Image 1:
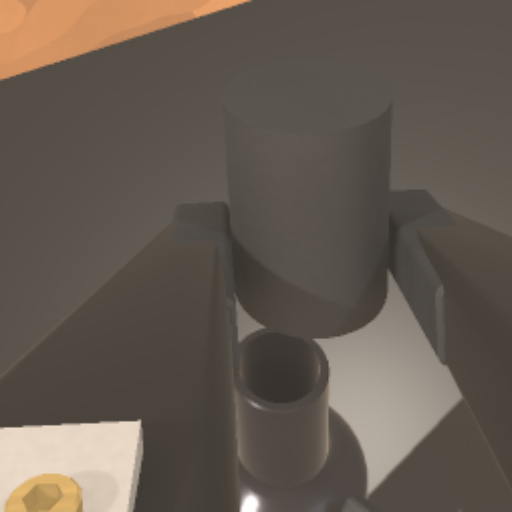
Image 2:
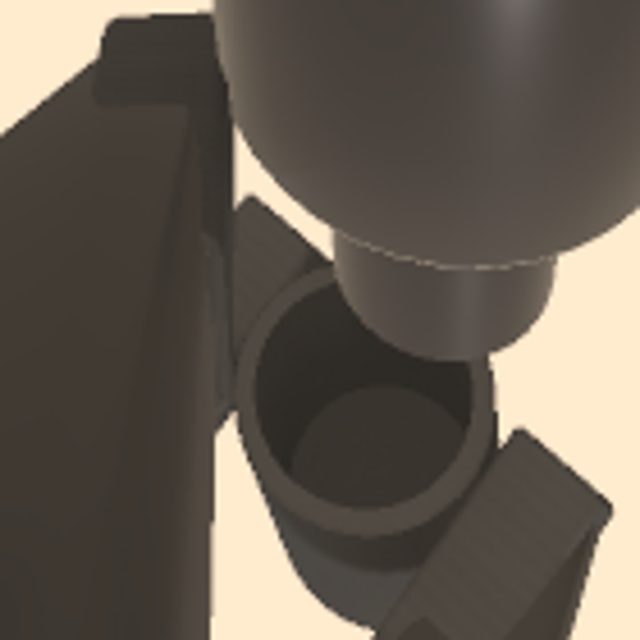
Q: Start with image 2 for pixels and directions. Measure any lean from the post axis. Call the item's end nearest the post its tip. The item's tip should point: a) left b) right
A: b
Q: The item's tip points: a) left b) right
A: a
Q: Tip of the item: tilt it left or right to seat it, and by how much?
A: Right by 4°
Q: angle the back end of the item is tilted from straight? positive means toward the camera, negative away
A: -6°
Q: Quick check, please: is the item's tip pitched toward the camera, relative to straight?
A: Yes
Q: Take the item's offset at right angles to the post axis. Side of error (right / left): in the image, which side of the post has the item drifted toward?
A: Left
